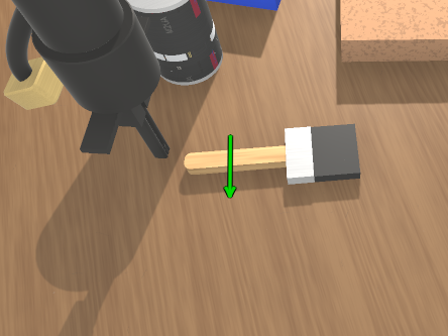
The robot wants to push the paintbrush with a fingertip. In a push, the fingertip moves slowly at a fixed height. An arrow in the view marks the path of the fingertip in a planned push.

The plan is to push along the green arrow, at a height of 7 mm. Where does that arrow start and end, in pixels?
From (230, 136) to (229, 195)

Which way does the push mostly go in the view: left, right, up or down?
down

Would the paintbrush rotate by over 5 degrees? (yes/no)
yes
